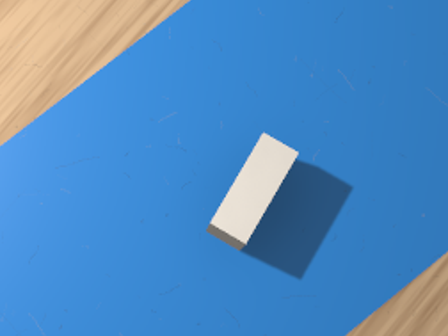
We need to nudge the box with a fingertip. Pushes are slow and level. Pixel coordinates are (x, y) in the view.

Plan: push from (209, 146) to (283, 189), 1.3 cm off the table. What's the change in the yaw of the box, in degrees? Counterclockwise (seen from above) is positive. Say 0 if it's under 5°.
-56
